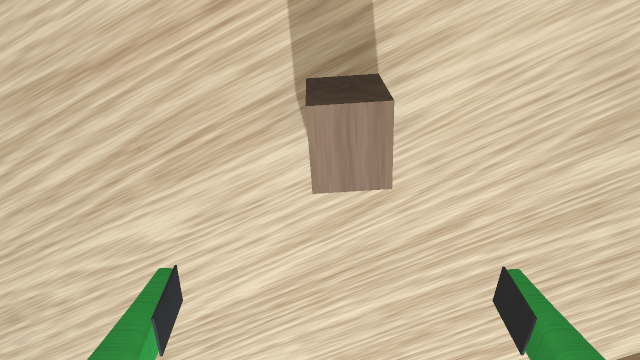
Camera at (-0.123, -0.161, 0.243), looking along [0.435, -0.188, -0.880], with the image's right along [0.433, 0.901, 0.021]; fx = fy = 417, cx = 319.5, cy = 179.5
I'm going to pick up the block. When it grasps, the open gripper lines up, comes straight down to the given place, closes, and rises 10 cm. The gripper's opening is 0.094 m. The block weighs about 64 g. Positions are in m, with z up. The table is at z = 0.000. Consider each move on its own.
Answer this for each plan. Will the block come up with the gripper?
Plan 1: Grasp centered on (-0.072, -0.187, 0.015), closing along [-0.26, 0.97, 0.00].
No
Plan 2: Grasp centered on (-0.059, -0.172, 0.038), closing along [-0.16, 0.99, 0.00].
No
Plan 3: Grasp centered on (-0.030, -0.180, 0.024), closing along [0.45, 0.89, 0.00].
Yes
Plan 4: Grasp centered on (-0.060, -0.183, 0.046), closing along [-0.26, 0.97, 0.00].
No
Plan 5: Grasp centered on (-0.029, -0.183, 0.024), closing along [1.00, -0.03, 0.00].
Yes
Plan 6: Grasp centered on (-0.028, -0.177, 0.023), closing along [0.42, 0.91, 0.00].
Yes
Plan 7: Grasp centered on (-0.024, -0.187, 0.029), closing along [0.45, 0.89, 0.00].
Yes
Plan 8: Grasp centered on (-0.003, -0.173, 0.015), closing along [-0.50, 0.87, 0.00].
No
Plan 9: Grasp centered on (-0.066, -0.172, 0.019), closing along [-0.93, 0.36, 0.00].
No
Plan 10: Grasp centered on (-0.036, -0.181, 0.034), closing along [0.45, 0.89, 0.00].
Yes
